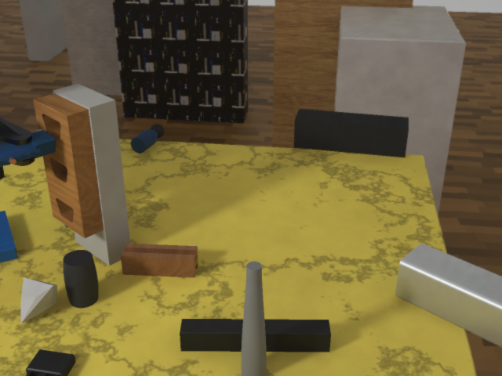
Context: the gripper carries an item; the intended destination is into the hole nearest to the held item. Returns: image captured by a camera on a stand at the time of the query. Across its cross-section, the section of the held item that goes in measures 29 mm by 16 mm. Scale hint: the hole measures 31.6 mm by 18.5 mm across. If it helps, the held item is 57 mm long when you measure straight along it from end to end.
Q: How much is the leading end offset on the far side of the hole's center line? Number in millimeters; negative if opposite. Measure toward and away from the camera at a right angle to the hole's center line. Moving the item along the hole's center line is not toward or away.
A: 2.8
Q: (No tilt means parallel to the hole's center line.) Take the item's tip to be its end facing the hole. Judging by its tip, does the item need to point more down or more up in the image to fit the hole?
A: up
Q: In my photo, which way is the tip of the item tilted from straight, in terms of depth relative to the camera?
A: Toward the camera
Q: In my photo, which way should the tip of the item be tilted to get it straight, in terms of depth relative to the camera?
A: Away from the camera
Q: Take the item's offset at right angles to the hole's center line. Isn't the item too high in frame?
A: No
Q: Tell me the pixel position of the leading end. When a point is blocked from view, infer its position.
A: (49, 141)
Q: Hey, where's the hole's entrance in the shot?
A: (52, 127)
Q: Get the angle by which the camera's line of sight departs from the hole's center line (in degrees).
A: 65
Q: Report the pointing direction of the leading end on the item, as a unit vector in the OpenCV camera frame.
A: [0.76, -0.32, 0.57]
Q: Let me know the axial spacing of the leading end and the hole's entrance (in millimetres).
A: 5.6
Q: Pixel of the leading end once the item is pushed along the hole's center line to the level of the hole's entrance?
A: (55, 139)
